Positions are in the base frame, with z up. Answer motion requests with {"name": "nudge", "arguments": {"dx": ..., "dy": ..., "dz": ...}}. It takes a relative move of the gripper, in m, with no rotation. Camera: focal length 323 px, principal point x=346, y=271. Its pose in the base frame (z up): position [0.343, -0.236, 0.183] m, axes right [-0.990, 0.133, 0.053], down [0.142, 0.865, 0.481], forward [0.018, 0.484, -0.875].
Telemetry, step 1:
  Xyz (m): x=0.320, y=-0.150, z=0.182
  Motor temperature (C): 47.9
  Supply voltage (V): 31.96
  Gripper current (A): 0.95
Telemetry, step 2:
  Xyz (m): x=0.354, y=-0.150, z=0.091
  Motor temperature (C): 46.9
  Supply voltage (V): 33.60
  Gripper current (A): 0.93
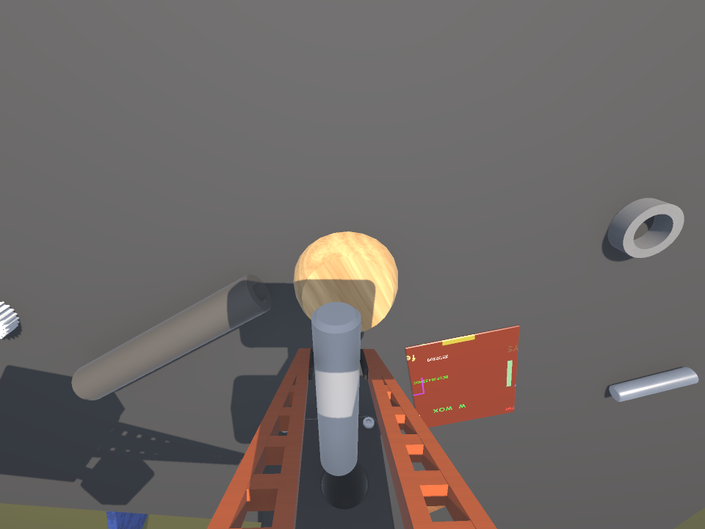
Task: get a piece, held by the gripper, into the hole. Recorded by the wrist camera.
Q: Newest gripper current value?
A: 0.93 A
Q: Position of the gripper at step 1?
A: x=0.320, y=-0.150, z=0.182
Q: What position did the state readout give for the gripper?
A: x=0.354, y=-0.150, z=0.091
